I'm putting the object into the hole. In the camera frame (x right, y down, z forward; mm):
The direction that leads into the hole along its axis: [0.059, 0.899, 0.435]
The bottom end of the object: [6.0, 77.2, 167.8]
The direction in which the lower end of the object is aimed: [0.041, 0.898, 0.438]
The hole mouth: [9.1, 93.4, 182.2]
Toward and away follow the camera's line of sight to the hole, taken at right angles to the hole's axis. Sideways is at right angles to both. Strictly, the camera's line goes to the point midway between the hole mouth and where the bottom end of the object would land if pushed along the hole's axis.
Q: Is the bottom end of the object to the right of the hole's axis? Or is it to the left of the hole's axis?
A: left

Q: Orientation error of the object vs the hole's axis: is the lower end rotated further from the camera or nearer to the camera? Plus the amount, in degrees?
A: 0°

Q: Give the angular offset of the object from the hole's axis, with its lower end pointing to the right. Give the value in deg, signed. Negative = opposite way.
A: -1

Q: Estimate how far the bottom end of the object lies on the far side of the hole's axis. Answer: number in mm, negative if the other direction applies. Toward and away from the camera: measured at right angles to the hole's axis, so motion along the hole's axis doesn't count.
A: -5.9
